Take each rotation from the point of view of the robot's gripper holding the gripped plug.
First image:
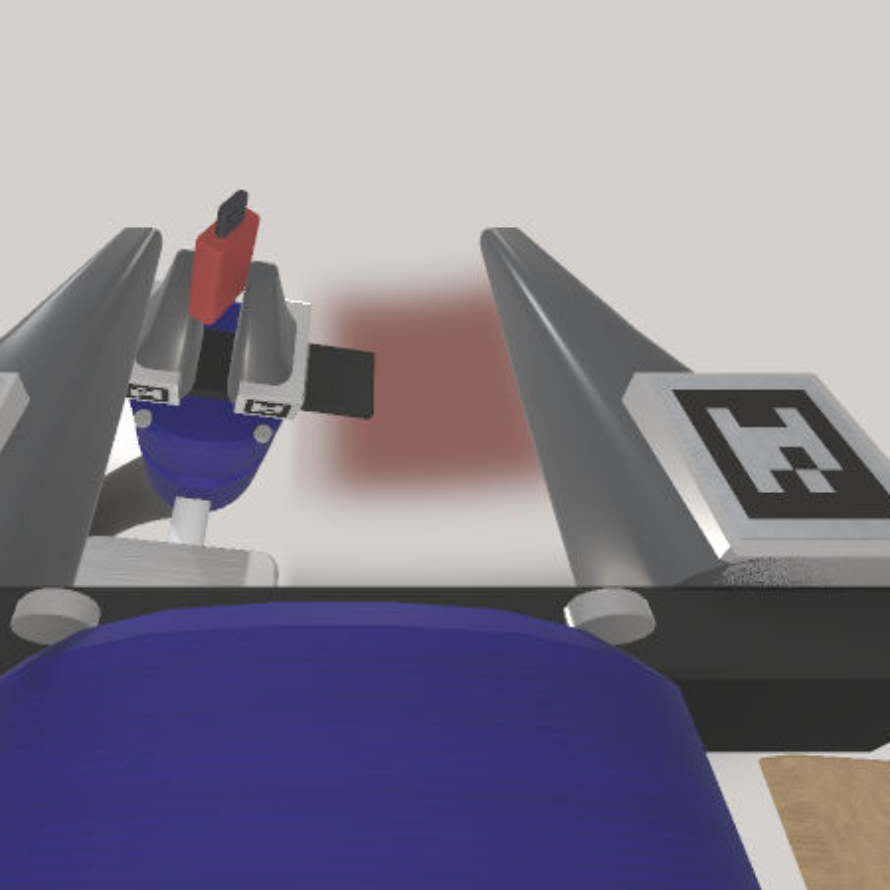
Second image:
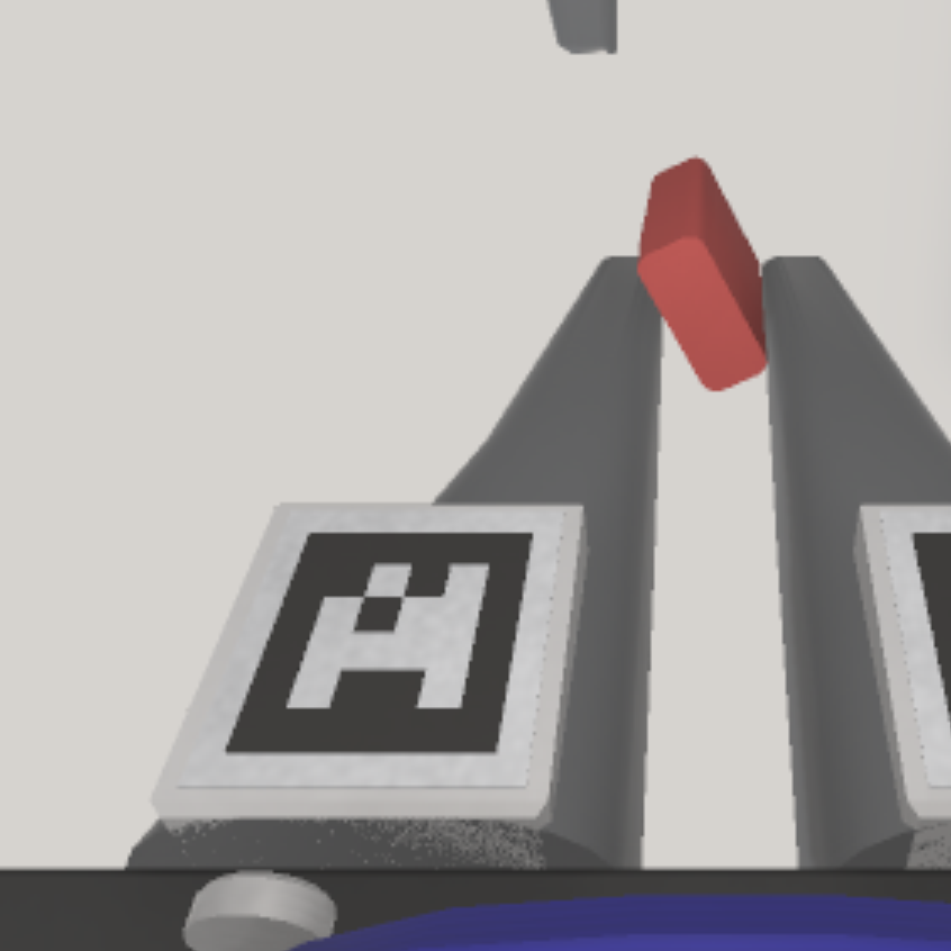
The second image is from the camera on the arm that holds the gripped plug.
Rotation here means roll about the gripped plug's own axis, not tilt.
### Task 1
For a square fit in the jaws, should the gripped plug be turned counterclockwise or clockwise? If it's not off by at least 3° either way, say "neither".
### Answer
clockwise
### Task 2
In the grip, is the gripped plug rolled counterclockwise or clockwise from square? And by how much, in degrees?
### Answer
counterclockwise, 27°
